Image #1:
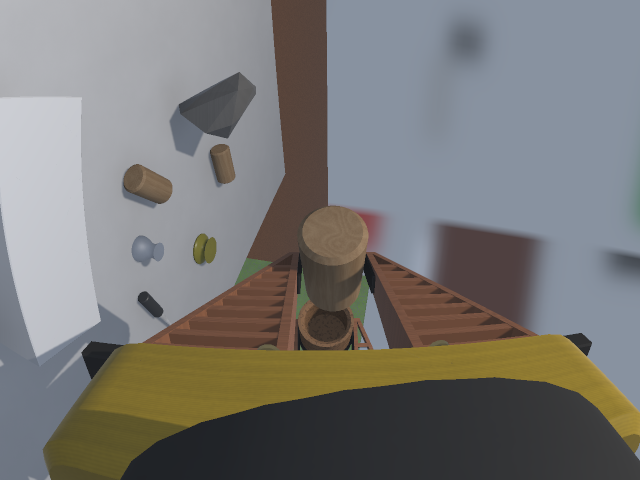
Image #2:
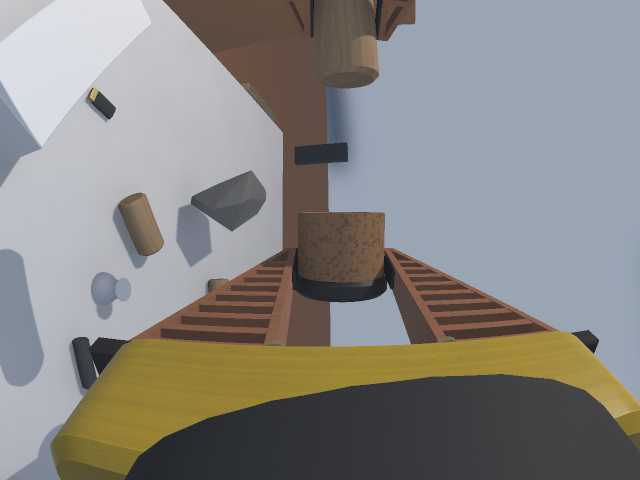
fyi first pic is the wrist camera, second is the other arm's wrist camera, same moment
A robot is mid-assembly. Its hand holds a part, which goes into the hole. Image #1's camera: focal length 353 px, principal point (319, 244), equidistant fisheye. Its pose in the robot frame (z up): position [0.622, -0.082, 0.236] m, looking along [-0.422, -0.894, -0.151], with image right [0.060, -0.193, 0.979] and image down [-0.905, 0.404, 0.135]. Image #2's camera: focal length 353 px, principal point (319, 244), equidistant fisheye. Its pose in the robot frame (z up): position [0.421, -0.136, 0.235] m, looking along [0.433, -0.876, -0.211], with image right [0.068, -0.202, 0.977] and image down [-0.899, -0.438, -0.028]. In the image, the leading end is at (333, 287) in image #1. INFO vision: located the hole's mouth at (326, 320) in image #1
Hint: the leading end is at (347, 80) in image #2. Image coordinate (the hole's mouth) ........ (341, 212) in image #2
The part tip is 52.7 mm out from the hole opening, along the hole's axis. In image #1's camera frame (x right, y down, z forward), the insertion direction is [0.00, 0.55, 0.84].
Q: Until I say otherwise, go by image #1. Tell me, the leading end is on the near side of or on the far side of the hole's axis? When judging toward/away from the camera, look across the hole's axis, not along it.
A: near side
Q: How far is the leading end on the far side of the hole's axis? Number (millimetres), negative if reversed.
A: -4
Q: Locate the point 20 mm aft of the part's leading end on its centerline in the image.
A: (332, 268)
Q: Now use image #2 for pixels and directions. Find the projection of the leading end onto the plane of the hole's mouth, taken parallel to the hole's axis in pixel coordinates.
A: (348, 212)
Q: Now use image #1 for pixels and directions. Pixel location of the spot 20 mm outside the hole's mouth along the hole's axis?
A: (326, 307)
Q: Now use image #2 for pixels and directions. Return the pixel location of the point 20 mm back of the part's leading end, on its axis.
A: (345, 36)
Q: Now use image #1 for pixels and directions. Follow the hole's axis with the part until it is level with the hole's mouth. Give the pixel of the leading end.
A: (330, 325)
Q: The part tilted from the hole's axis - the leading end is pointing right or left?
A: right
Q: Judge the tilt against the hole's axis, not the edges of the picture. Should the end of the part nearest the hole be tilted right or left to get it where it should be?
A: left
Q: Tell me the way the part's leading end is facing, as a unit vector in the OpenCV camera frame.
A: [0.04, 0.51, 0.86]
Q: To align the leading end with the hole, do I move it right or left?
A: left
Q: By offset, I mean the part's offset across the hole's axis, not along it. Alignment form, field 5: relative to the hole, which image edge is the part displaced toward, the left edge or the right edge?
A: Right edge
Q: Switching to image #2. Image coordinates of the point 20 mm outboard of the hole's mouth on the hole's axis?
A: (341, 161)
